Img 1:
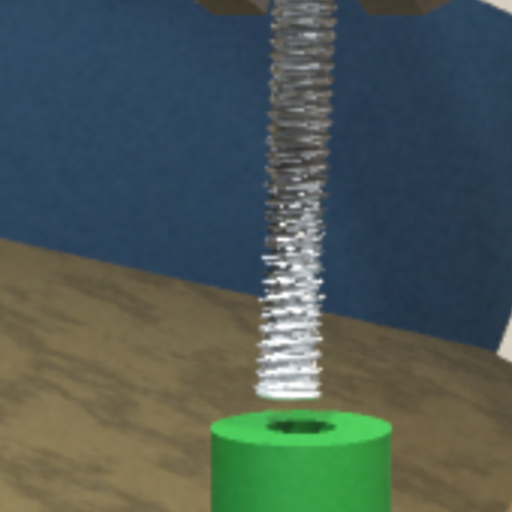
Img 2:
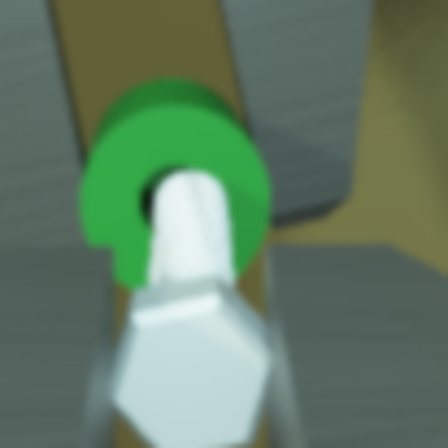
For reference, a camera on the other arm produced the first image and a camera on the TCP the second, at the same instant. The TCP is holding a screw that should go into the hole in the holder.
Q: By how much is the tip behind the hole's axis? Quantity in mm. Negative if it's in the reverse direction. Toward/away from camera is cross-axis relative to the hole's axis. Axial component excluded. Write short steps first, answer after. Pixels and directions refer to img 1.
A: Tip at (287, 397), hole at (301, 426)
Gap along the axis ≈ 2.6 mm
Pushed straight in, it lands at (287, 426)
Its miss has a component of 0.6 px away from the viewer
Scale that way ≈ 2.2 px/mm
Offset = 0.6 / 2.2 = 0.3 mm
So: 0.3
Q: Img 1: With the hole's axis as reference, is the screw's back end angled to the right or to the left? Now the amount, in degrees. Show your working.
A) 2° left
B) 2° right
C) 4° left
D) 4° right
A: Tip at (287, 397)
30 mm back along its center line: (301, 62)
If it were straight, that would be at (287, 58)
The difference has a component of 14.5 px to the right
At about 11.26 px/mm, that's 14.5 / 11.26 = 1.3 mm
Its back end leans asin(1.3 / 30) = 2° that way, so its tip points to the left
So: B
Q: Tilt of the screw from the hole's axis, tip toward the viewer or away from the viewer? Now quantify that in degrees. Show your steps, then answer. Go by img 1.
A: If it were straight, the screw would be seen about 80° from end-on
It's seen about 85° from end-on
Its back end leans 85 - 80 = 5° away from the viewer, so its tip points toward the viewer
So: 5° toward
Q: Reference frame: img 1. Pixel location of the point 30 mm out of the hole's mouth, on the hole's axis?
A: (301, 88)
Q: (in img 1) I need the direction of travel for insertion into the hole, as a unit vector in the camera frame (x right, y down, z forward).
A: [0.00, 1.00, 0.06]
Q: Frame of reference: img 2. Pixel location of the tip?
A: (190, 206)
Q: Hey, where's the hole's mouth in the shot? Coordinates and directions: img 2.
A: (175, 202)
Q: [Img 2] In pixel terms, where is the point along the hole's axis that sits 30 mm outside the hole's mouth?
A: (182, 262)
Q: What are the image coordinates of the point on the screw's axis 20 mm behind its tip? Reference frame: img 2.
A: (191, 271)
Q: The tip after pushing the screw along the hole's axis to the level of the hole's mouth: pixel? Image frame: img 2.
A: (190, 201)
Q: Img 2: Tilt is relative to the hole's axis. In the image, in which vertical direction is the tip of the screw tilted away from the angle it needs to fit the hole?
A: Up
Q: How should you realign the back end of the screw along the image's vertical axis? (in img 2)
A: Tilt it up
